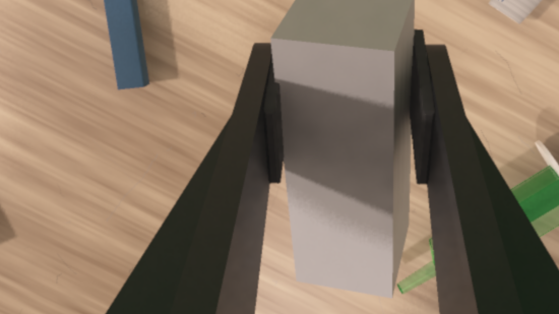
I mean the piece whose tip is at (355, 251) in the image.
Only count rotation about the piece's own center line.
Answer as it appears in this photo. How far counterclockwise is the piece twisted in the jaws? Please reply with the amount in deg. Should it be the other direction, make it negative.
-13

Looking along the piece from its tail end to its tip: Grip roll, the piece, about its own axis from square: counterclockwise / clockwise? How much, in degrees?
Clockwise, 13°

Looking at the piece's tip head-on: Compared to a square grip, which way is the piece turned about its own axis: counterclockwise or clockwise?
Counterclockwise
